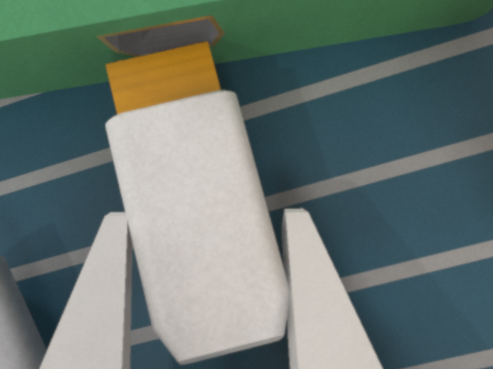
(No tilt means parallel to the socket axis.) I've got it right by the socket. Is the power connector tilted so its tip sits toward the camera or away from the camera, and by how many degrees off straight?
Tip away from the camera, 7°
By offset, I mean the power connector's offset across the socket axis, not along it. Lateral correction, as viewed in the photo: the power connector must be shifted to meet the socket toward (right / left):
Right
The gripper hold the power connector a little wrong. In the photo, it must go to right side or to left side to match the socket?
Right side
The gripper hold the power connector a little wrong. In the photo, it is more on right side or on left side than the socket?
Left side
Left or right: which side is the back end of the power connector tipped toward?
Right
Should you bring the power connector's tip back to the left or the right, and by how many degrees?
The right, 9°
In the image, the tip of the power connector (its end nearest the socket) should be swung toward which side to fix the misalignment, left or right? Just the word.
right
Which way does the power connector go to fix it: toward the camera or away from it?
Toward the camera, 4 mm.
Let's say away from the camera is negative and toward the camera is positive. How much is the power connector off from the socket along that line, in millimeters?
-4 mm
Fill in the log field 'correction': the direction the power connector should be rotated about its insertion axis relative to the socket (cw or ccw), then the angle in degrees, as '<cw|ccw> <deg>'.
ccw 16
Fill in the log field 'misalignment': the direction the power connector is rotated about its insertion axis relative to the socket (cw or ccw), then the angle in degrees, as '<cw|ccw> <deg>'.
cw 16
